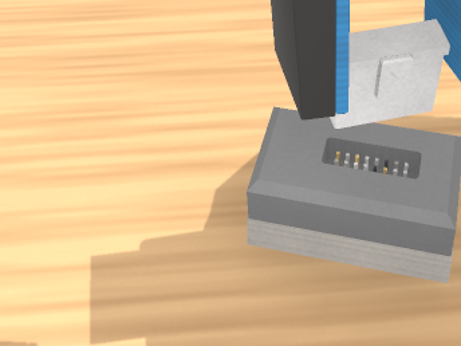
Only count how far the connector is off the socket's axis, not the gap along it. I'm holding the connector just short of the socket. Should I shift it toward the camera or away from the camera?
I should shift it away from the camera.
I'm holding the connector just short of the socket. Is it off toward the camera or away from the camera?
It's off toward the camera.
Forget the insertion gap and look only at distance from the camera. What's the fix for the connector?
Move it away from the camera.
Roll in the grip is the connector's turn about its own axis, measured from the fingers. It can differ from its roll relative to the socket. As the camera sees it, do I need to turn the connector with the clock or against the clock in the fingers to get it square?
with
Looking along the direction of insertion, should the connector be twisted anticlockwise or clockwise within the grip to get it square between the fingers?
clockwise
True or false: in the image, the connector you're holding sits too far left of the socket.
False
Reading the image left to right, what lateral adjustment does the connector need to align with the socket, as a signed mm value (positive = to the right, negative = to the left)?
-0.6 mm
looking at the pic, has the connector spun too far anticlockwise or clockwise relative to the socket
anticlockwise
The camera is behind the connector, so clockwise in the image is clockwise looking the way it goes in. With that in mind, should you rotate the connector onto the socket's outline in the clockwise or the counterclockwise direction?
Rotate it in the clockwise direction.
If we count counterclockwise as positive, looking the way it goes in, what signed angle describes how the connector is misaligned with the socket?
28°
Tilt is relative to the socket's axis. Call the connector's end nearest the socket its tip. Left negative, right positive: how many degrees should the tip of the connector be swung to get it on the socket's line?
3°
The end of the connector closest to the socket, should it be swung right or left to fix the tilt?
It should be swung right.
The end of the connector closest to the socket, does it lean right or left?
It leans left.
